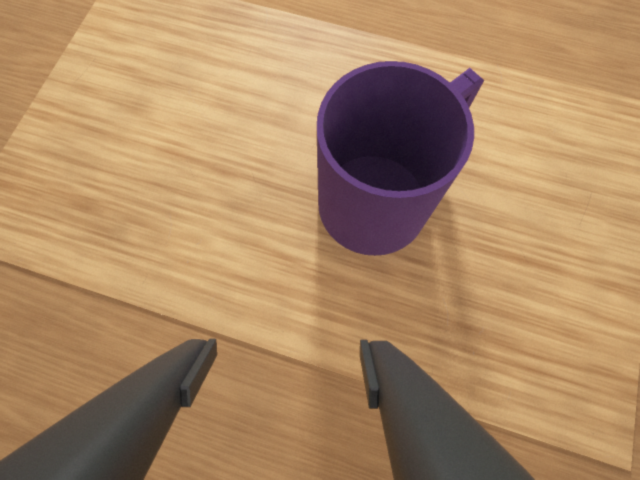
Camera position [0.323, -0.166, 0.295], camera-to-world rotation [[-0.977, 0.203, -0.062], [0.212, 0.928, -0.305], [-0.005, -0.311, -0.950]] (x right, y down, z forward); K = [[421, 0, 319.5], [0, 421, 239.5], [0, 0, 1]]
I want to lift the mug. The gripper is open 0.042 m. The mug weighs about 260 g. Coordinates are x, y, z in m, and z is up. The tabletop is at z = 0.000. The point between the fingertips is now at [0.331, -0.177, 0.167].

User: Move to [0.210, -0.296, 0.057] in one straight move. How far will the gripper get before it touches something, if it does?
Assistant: About 0.115 m

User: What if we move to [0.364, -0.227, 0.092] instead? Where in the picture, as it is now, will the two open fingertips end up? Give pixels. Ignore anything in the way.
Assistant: [172, 269] and [257, 269]

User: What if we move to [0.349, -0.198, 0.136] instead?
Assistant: [179, 306] and [291, 306]

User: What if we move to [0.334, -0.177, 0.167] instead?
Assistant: [204, 350] and [347, 351]

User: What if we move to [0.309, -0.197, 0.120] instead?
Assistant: [289, 294] and [389, 295]

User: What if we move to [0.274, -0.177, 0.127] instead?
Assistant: [385, 322] and [492, 322]

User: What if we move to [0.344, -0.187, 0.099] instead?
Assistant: [220, 340] and [313, 341]
